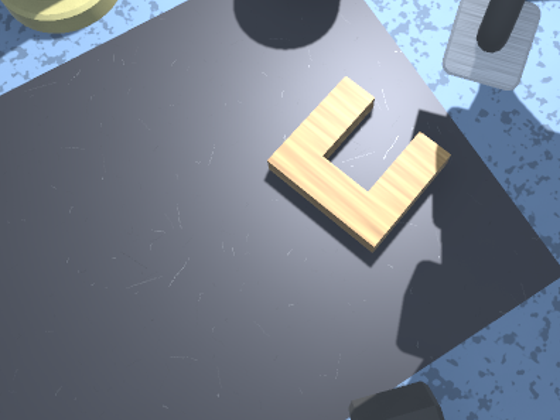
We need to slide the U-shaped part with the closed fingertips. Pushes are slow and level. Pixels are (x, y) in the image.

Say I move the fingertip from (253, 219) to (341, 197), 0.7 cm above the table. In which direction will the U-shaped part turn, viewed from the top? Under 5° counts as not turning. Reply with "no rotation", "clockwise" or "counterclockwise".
counterclockwise
